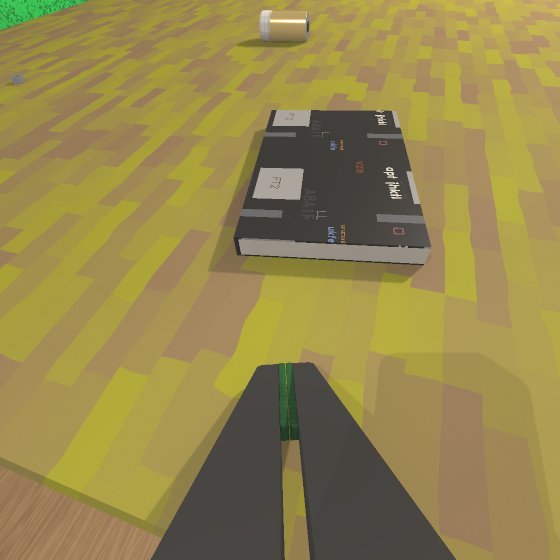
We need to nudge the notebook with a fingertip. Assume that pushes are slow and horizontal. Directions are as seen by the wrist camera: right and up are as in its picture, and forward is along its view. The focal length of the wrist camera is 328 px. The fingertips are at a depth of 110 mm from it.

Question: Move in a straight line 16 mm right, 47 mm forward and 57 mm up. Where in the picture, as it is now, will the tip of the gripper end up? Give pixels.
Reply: (317, 222)

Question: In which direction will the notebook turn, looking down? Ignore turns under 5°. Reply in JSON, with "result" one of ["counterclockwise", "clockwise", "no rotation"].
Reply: {"result": "no rotation"}
